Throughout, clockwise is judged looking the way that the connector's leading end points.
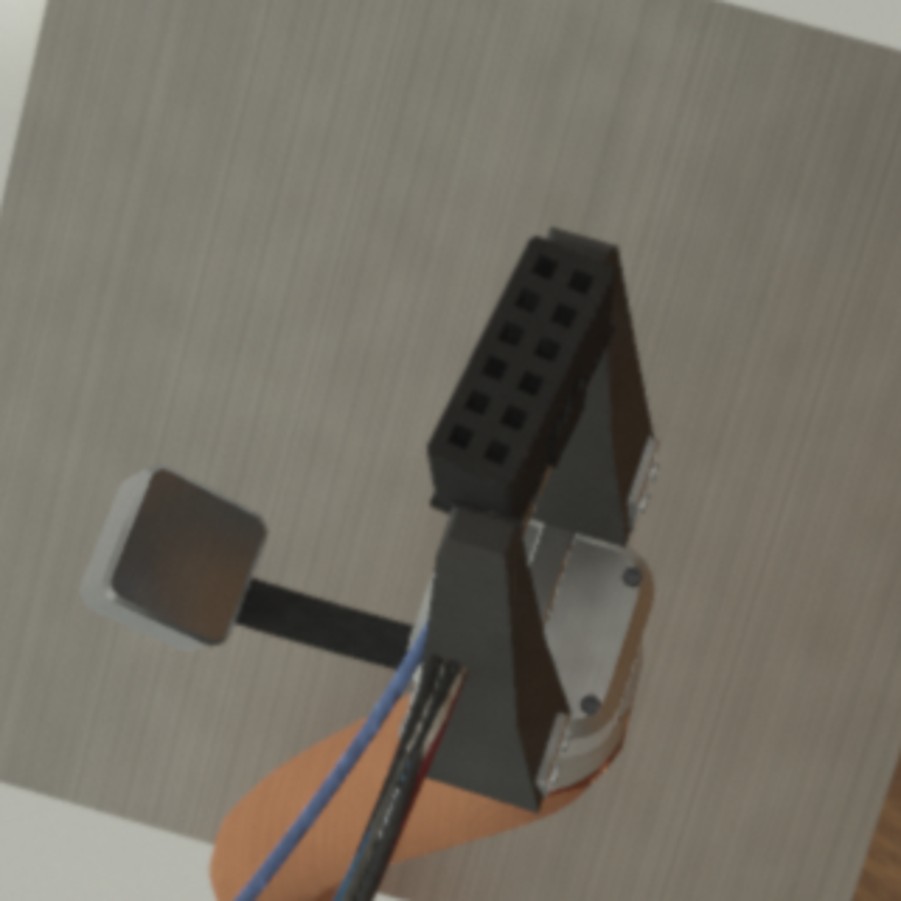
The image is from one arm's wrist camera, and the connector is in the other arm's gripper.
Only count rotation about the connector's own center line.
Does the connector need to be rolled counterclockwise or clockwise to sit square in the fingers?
clockwise
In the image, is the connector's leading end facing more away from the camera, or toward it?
toward
